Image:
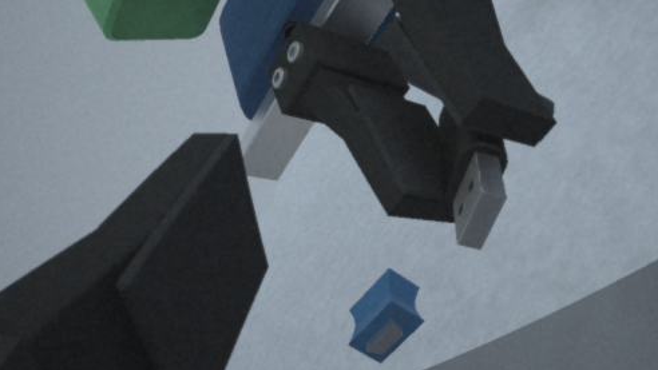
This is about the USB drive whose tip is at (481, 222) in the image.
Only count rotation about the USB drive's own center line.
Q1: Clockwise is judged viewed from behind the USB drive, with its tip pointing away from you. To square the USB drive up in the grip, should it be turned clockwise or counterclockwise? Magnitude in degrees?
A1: counterclockwise, 16°
